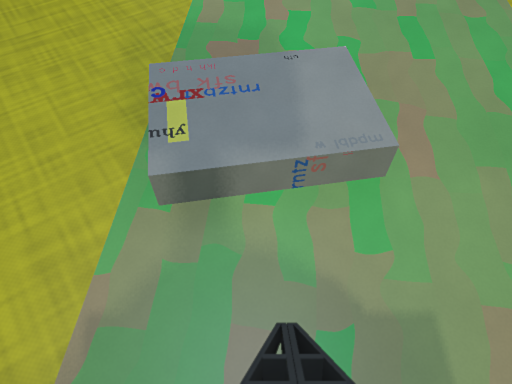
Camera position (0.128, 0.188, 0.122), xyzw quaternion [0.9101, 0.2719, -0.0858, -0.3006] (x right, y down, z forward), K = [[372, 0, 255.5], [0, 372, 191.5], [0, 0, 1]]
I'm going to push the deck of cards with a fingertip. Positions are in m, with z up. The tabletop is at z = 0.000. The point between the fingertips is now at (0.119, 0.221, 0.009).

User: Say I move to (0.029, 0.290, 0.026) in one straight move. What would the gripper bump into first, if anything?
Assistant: The deck of cards

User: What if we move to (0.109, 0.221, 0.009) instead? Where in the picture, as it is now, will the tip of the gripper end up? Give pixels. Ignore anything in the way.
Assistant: (259, 313)
